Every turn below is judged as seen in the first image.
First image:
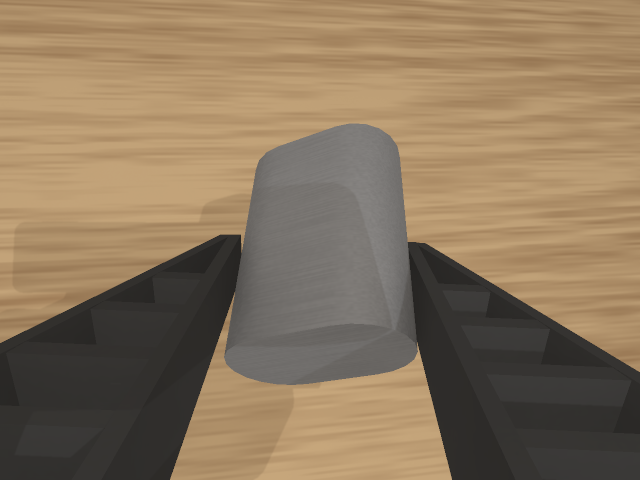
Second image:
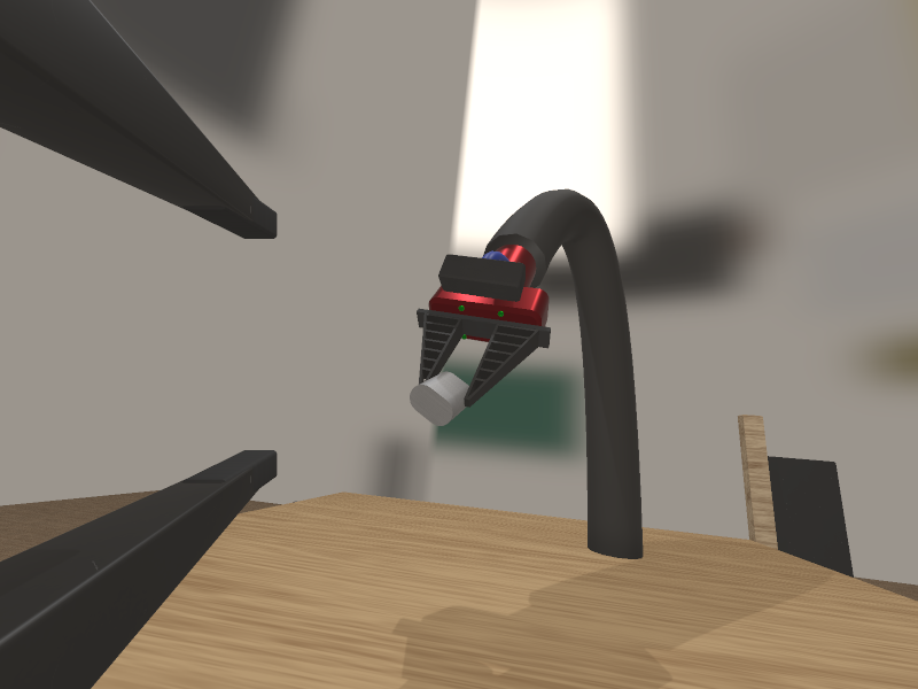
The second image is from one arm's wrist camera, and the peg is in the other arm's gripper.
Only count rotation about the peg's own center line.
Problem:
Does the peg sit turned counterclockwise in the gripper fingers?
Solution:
yes

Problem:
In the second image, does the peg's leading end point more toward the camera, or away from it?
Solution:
toward

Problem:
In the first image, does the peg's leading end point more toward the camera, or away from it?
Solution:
away
